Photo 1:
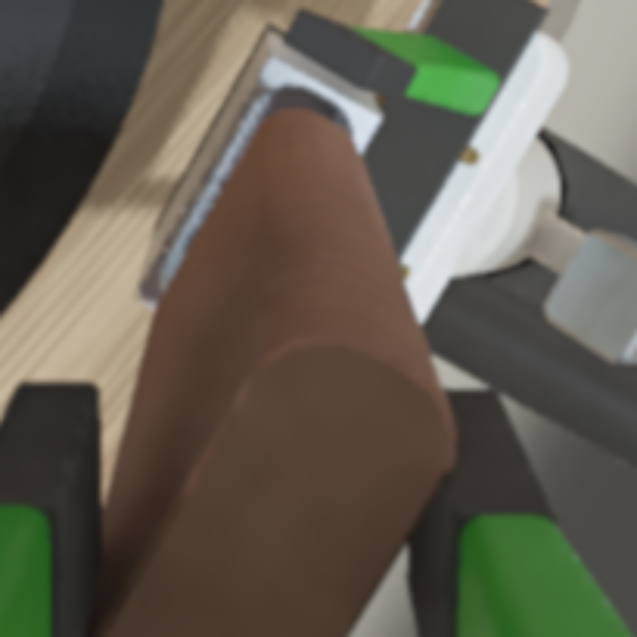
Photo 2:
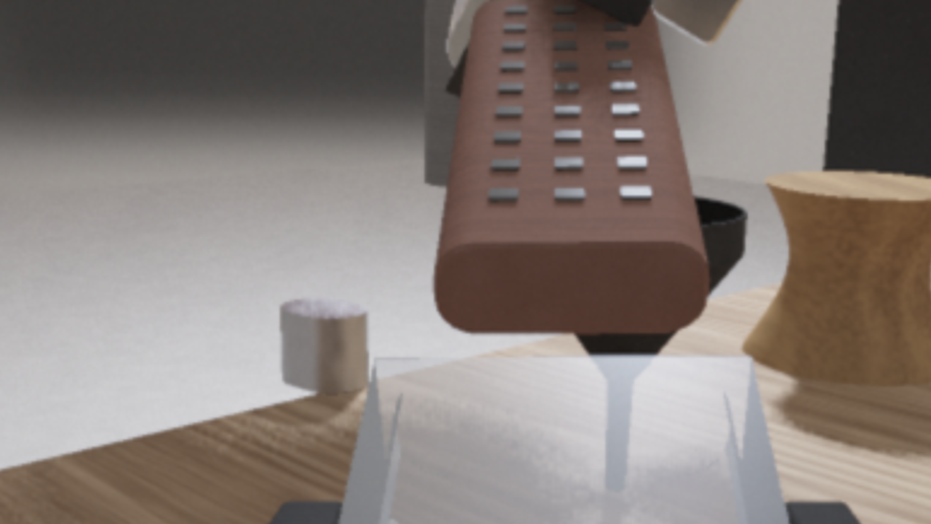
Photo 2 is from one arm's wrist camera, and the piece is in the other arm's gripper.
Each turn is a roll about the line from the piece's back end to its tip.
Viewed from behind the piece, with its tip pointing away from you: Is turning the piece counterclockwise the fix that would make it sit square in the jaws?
Yes
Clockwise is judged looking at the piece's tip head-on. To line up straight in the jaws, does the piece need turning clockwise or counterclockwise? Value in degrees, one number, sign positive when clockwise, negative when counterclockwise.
29
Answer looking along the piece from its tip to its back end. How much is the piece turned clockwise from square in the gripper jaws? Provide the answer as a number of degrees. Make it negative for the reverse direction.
-29
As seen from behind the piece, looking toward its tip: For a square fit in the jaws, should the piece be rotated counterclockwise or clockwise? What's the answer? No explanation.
Counterclockwise
